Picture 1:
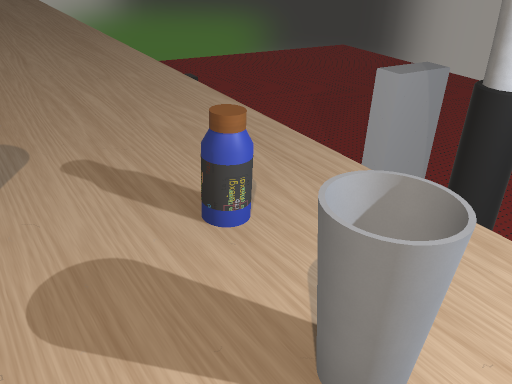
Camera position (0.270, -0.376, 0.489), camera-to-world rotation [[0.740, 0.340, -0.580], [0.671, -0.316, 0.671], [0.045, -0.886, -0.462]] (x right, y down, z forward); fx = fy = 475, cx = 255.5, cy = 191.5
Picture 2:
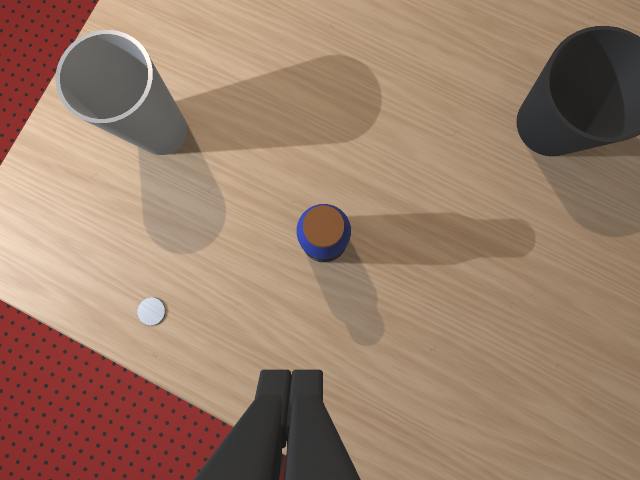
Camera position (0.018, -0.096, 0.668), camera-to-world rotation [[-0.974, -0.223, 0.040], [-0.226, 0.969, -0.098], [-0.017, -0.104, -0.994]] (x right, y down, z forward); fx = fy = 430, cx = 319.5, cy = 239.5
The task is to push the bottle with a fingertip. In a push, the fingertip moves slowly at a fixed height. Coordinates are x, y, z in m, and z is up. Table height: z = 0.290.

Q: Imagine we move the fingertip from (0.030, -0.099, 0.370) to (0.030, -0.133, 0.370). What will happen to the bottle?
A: It starts to tip over.
